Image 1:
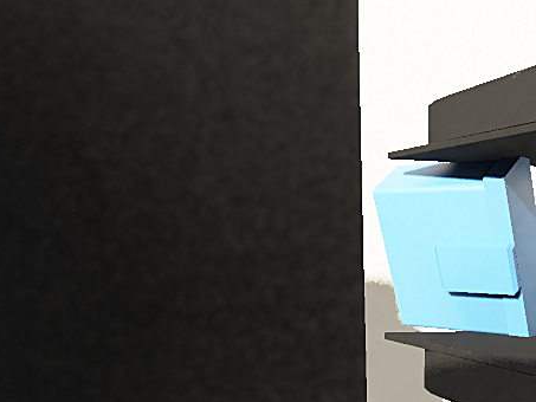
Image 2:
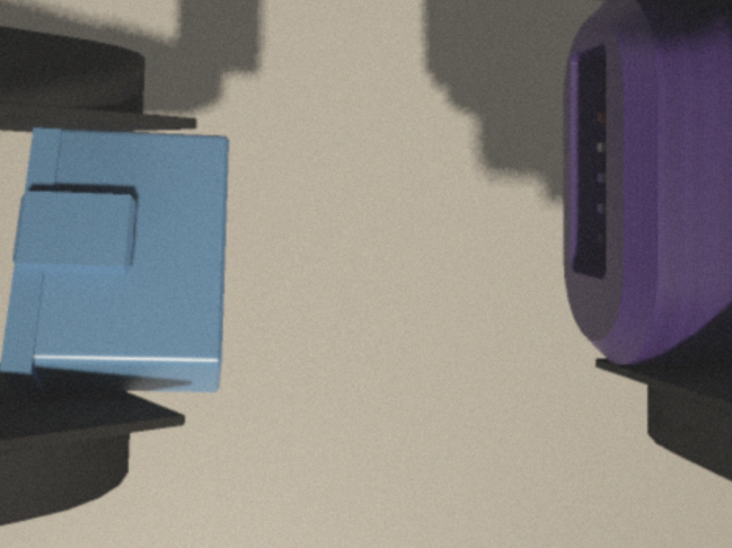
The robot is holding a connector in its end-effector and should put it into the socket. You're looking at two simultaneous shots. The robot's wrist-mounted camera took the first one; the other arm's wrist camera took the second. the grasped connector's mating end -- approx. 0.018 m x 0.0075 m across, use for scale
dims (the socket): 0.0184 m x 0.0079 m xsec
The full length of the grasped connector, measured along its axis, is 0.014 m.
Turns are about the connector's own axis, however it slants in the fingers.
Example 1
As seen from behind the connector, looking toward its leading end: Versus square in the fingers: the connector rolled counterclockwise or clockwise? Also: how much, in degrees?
Counterclockwise, 27 degrees
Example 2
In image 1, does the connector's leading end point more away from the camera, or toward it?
Away
